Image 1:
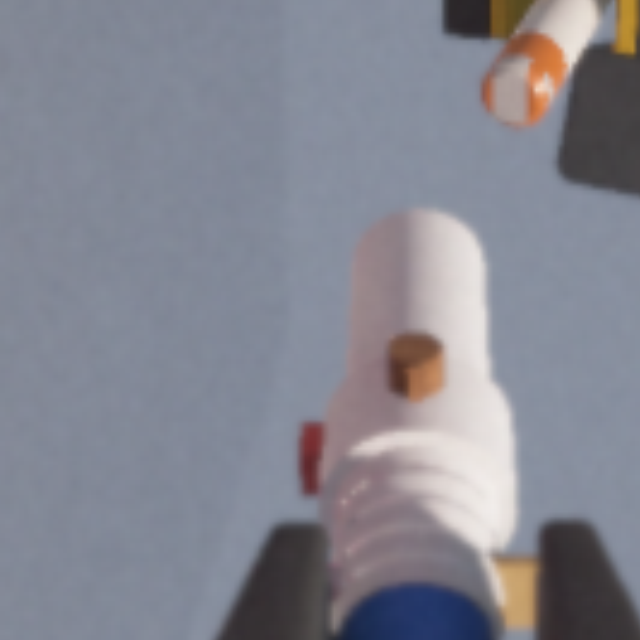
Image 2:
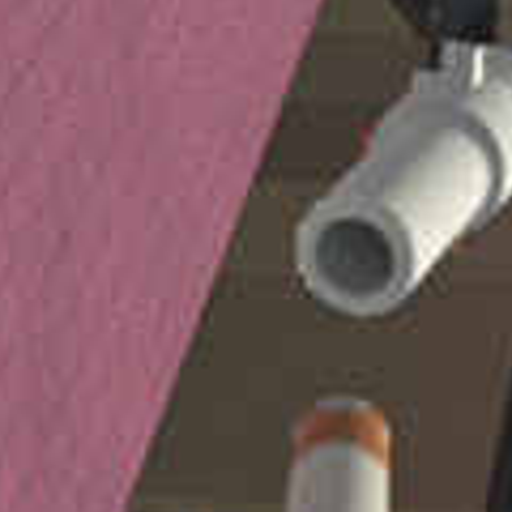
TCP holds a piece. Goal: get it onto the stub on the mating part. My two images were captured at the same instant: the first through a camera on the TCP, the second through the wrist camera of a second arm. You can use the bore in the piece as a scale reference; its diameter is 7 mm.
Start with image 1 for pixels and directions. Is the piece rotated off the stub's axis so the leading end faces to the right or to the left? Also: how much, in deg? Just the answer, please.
Left, 18°
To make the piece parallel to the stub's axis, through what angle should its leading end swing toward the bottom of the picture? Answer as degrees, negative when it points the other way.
1
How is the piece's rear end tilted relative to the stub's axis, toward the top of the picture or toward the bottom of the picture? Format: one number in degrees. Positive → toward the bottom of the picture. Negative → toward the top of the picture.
1
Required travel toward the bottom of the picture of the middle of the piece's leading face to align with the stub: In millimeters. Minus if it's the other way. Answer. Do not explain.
-2.0
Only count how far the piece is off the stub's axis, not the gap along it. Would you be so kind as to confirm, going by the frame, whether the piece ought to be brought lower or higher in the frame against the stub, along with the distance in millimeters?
Higher, 2.0 mm
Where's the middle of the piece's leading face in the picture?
(417, 265)
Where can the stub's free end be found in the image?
(511, 98)
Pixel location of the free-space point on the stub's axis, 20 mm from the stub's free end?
(448, 196)
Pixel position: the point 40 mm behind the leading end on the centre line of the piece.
(416, 587)
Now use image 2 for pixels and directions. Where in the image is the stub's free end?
(342, 433)
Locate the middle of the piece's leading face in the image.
(354, 256)
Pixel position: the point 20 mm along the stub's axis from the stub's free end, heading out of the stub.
(351, 319)
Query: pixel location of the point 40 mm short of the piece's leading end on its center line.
(487, 112)
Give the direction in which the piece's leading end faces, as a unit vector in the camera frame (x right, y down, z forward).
[-0.32, 0.34, -0.89]
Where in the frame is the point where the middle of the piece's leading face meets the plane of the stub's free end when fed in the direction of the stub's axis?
(342, 408)
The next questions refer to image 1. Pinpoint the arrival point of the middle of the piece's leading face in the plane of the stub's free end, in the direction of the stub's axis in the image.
(510, 118)
